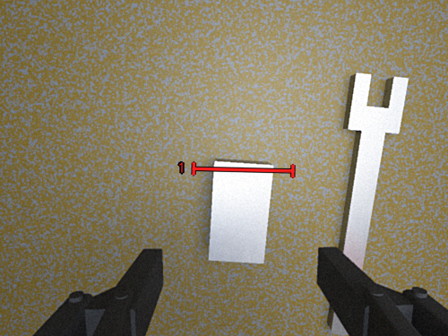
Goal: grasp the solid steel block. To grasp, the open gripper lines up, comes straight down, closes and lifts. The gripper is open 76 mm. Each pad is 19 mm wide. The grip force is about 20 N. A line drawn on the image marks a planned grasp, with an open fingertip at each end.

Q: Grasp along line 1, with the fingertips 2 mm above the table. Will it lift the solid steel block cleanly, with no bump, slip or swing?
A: Yes.
